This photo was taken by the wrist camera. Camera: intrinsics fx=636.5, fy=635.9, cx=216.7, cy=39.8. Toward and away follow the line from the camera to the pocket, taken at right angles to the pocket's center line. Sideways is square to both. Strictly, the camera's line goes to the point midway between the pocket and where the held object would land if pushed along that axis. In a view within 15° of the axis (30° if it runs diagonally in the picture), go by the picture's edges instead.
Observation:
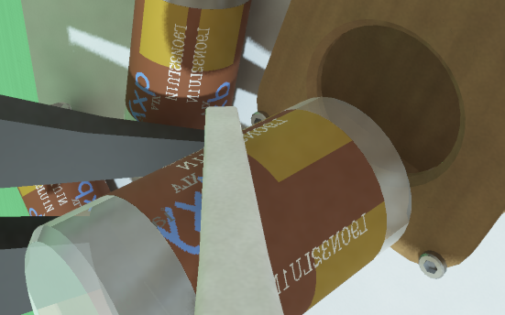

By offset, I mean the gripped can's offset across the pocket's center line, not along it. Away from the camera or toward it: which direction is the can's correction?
Toward the camera.

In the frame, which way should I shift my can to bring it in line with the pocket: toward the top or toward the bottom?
top

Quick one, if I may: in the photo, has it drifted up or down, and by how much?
Down, 8.8 mm

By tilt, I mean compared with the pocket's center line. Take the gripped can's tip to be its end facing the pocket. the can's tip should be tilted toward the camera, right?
no

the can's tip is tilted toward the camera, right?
yes

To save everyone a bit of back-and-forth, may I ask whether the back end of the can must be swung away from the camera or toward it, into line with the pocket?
Toward
